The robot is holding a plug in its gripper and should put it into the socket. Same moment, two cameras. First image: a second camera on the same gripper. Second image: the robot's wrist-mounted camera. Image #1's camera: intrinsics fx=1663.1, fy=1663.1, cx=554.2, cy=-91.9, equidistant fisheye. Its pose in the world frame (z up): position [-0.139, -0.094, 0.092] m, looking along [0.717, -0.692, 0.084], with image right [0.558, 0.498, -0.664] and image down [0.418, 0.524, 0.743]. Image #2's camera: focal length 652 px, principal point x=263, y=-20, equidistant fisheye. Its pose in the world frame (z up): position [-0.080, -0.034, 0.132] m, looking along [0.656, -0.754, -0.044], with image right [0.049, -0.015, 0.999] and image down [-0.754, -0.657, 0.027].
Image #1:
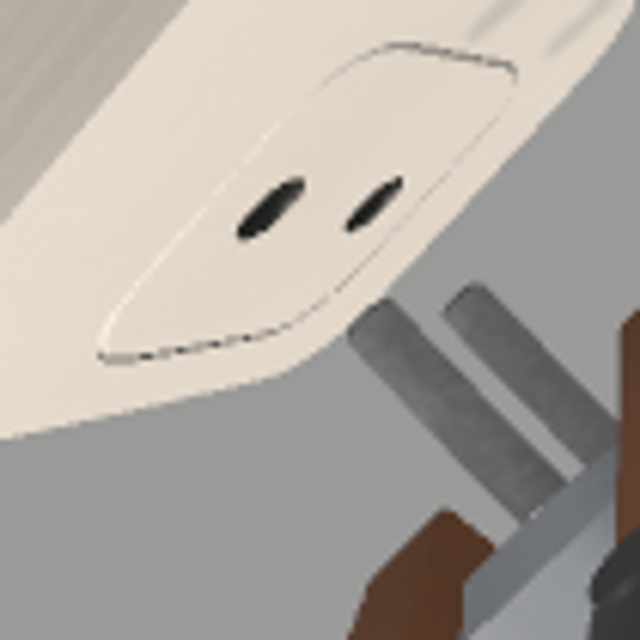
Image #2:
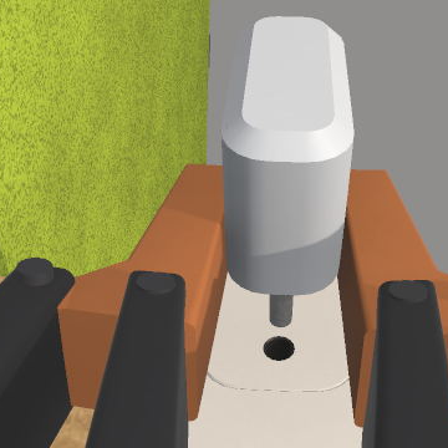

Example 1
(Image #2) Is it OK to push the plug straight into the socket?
Yes. It's lined up and straight, so push it straight in.
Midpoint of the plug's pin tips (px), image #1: x=415, y=306
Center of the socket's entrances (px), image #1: x=326, y=207
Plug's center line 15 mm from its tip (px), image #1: x=554, y=451
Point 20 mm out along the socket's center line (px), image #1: x=505, y=397
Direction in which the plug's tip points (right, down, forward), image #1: [-0.69, -0.65, 0.31]
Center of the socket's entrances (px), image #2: x=280, y=313
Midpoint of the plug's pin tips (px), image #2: x=282, y=284
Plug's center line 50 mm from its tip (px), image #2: x=289, y=80
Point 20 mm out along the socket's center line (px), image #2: x=282, y=252
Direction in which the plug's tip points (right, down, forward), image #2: [-0.01, 0.92, 0.39]
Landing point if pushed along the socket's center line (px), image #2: x=280, y=314
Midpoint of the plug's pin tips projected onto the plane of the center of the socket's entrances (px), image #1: x=323, y=208
